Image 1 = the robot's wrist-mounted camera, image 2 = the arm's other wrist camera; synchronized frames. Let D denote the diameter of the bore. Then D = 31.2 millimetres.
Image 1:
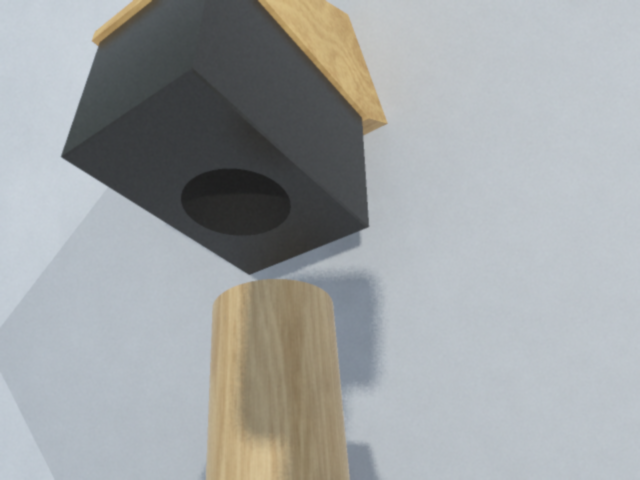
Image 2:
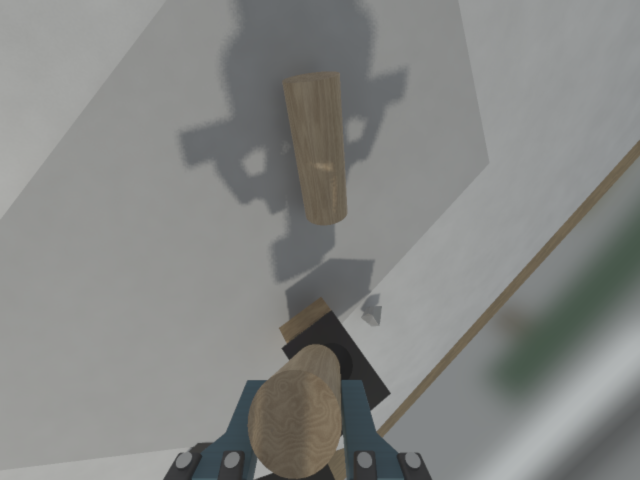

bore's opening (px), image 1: (236, 204)
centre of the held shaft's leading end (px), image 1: (273, 309)
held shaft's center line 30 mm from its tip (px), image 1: (276, 427)
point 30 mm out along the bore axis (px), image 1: (227, 297)
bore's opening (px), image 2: (332, 365)
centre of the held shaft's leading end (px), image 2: (315, 370)
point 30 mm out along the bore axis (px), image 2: (334, 373)
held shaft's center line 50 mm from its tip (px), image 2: (307, 391)
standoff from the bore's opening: 32 mm
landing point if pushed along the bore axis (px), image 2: (316, 361)
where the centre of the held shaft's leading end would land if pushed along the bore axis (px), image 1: (277, 209)

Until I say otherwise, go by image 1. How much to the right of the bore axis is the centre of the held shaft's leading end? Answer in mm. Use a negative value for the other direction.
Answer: 12

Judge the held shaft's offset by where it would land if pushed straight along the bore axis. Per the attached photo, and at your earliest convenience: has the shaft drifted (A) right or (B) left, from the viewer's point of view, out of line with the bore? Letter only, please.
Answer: A

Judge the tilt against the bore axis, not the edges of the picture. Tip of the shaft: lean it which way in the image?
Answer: Right

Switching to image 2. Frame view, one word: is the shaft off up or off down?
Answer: up
